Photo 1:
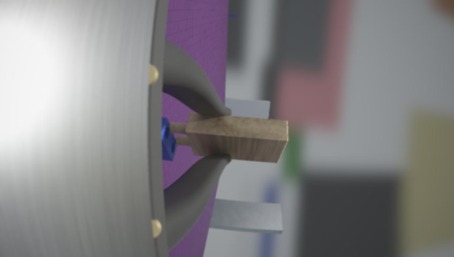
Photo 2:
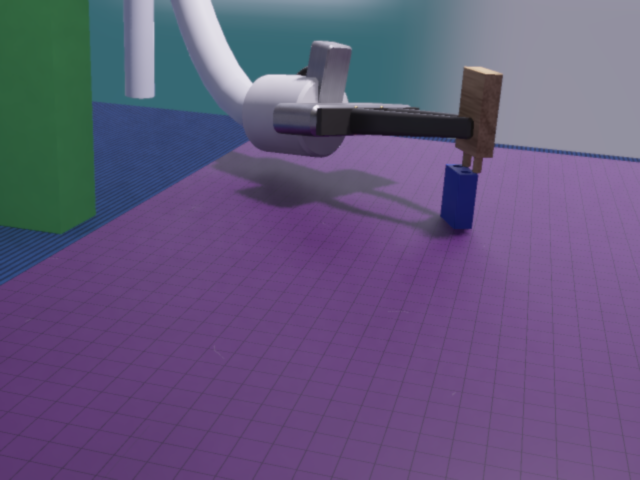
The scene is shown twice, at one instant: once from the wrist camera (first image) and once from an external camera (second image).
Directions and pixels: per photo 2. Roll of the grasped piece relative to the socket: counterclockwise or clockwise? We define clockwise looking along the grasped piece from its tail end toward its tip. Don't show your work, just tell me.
counterclockwise
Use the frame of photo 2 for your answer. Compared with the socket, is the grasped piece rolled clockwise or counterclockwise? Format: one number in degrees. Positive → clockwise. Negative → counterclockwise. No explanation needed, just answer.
-5
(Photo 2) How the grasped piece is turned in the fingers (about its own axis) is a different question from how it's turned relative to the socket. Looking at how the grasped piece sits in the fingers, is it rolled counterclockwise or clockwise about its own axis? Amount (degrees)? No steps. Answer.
30° clockwise
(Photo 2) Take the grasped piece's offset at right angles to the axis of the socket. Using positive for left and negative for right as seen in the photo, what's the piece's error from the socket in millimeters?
-7 mm
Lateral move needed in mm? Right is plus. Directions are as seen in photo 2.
-7 mm
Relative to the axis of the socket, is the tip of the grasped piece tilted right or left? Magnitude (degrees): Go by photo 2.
0°
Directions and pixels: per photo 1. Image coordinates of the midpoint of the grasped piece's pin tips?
[173, 134]
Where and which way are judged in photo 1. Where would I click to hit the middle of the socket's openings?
[170, 140]
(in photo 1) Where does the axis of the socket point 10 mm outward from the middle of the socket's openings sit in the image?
[183, 142]
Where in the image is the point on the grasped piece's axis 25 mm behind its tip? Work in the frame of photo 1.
[208, 137]
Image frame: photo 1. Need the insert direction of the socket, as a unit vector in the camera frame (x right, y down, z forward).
[-0.99, -0.08, 0.08]
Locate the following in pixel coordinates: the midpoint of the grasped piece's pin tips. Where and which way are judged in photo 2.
[471, 169]
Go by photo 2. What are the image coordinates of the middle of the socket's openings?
[461, 169]
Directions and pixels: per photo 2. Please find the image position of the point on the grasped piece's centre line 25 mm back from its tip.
[475, 137]
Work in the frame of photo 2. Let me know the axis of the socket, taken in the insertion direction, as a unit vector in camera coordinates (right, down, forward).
[-0.05, 0.95, 0.32]
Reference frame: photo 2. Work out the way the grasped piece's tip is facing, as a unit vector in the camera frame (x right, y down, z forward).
[-0.05, 0.95, 0.32]
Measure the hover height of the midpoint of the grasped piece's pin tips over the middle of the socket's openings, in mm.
0
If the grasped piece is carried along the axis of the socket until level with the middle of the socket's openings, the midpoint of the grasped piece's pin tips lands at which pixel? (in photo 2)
[471, 169]
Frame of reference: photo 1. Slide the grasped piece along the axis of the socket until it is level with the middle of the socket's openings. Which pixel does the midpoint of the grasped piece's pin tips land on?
[173, 134]
